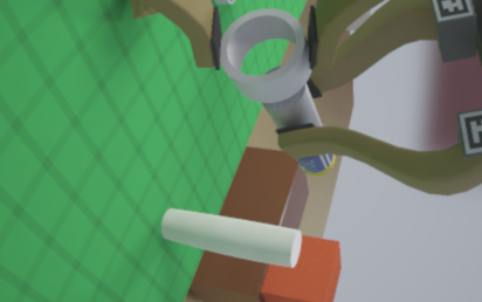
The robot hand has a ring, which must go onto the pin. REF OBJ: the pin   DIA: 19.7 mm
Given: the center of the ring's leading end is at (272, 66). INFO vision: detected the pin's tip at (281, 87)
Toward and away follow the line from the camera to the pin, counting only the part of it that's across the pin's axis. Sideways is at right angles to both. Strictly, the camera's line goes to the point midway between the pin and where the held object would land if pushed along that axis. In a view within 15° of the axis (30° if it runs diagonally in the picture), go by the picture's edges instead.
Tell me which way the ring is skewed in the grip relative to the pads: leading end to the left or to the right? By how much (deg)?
right, 15°
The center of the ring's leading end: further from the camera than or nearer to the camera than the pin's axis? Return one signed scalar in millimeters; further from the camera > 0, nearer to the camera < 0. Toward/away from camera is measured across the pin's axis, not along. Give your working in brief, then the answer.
Leading end at (272, 66), pin at (281, 87)
Gap along the axis ≈ 0.2 mm
Pushed straight on, it lands at (272, 66)
Its miss has a component of 22.6 px further from the camera
Scale that way ≈ 2.12 px/mm
Offset = 22.6 / 2.12 = 10.7 mm
Answer: 10.7
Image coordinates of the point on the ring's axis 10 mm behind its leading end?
(265, 53)
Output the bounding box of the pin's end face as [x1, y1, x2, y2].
[257, 65, 305, 110]
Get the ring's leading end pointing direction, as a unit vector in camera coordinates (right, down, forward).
[0.25, 0.33, 0.91]
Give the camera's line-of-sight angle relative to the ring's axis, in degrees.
33°
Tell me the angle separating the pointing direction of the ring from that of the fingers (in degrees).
15°
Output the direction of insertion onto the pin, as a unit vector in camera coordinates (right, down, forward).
[0.25, 0.33, 0.91]
